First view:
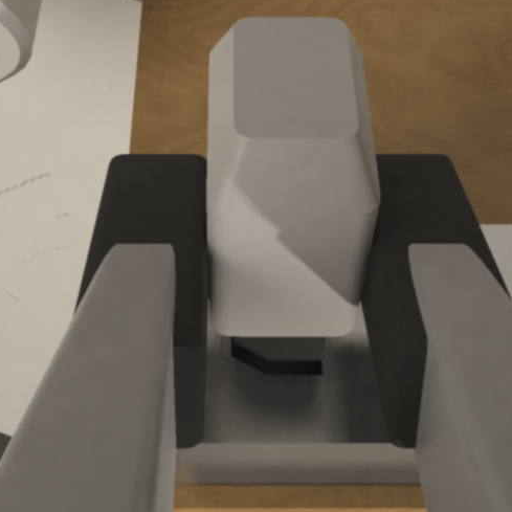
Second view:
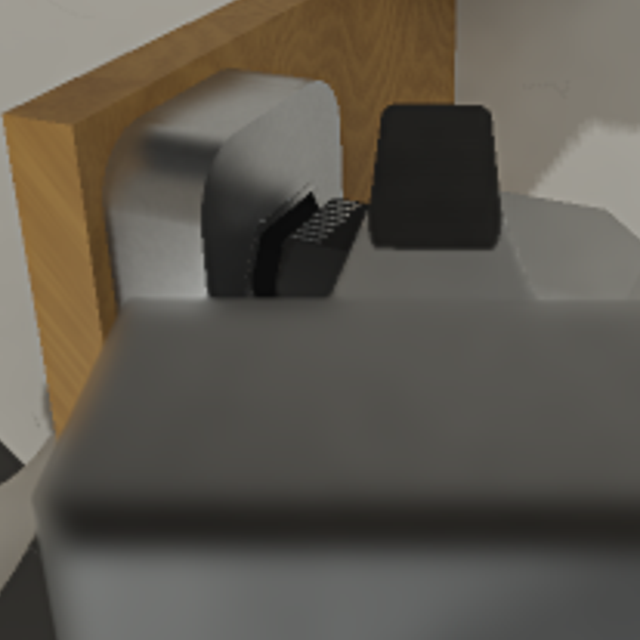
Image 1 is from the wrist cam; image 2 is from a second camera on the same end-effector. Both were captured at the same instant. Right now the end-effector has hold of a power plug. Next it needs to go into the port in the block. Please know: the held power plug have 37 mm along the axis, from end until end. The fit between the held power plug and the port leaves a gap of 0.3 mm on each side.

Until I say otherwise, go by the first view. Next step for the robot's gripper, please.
It's lined up and straight, so guide it straight in.
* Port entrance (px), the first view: [274, 314]
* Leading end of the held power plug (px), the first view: [275, 301]
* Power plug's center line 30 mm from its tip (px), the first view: [289, 126]
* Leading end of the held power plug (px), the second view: [310, 257]
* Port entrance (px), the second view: [289, 253]
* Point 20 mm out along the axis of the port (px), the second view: [456, 286]
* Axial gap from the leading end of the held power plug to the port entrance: 2.5 mm
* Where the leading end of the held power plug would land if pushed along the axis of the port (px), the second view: [289, 253]
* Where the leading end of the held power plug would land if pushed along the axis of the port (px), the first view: [274, 313]
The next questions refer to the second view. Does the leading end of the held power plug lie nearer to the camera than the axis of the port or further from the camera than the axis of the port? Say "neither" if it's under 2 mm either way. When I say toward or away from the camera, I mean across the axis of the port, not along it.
neither
